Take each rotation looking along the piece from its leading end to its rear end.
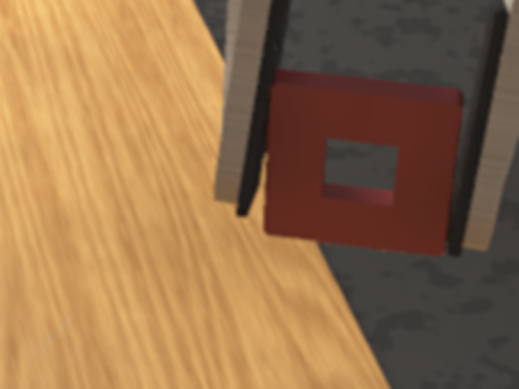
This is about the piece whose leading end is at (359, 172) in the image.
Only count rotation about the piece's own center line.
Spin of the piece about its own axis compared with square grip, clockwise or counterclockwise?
Counterclockwise
